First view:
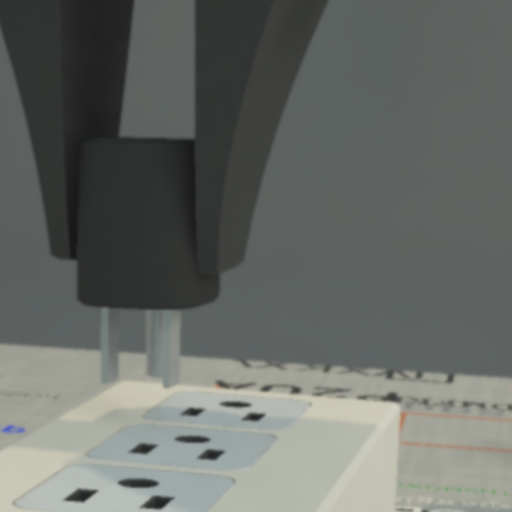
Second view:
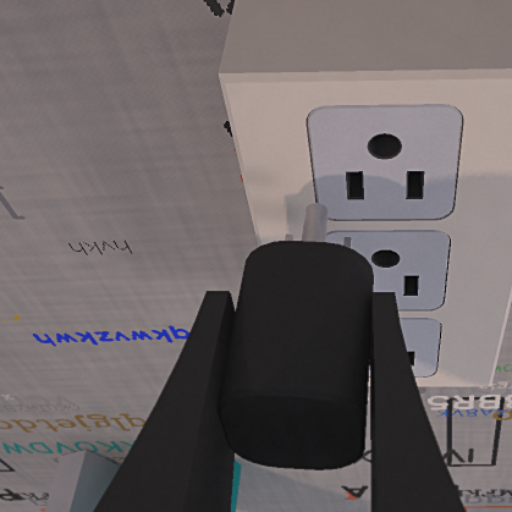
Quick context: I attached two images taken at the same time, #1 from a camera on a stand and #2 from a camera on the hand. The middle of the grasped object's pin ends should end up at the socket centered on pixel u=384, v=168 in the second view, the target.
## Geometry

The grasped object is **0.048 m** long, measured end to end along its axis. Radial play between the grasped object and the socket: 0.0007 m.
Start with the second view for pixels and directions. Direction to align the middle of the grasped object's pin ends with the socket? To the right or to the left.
right
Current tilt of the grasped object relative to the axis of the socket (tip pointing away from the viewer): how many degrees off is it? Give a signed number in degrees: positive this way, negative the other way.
1
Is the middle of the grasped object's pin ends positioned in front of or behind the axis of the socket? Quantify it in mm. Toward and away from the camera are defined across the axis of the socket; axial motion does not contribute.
behind, 12.1 mm
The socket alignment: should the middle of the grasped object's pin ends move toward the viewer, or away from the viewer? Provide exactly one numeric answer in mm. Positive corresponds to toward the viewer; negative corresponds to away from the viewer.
12.1
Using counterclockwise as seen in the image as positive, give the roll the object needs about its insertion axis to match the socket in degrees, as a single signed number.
2
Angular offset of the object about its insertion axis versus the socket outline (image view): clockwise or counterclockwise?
clockwise
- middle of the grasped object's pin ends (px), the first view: (148, 380)
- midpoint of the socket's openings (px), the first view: (229, 409)
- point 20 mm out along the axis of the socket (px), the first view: (233, 313)
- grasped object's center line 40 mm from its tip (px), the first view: (151, 180)
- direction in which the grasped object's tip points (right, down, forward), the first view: [-0.02, 0.99, 0.10]
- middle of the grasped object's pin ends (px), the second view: (318, 228)
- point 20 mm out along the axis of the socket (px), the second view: (384, 242)
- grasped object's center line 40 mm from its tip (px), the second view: (298, 393)
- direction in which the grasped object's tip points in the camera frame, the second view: [0.06, -0.79, 0.61]
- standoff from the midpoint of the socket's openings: 6.8 mm
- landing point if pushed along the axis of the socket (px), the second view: (320, 205)
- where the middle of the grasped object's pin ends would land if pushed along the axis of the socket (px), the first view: (147, 414)
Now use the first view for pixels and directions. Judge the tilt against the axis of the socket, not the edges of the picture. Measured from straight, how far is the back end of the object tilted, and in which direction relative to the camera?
2°, away from the camera
